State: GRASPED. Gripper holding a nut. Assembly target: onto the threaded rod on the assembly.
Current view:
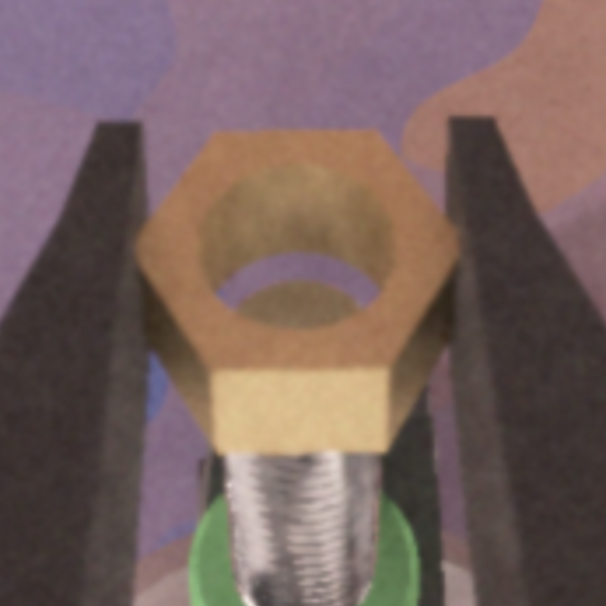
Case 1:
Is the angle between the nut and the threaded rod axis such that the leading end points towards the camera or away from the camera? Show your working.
Leading end at (298, 331)
10 mm back along its center line: (297, 228)
If it were straight, that would be at (297, 239)
The difference has a component of 11.2 px away from the camera
At about 15.86 px/mm, that's 11.2 / 15.86 = 0.7 mm
Its back end leans asin(0.7 / 10) = 4° that way, so its leading end points towards the camera
So: Towards

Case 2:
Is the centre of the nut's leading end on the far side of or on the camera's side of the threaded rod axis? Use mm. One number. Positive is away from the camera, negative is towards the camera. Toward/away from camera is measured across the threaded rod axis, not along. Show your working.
Leading end at (298, 331), threaded rod at (299, 348)
Gap along the axis ≈ 1.6 mm
Pushed straight on, it lands at (299, 345)
Its miss has a component of 3.0 px away from the camera
Scale that way ≈ 15.37 px/mm
Offset = 3.0 / 15.37 = 0.2 mm
So: 0.2

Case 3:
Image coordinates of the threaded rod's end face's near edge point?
(301, 424)

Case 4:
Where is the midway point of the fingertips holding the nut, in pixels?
(296, 211)

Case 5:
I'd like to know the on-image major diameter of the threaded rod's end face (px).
164 px

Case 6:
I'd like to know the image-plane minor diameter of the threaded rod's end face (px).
146 px

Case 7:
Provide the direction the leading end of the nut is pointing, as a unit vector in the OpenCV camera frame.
[0.03, 0.70, 0.71]

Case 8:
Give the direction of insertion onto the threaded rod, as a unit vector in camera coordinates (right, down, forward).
[0.03, 0.65, 0.76]

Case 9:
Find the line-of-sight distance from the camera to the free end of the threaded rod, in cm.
13.0 cm

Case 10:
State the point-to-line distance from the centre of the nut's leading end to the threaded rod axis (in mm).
0.2 mm
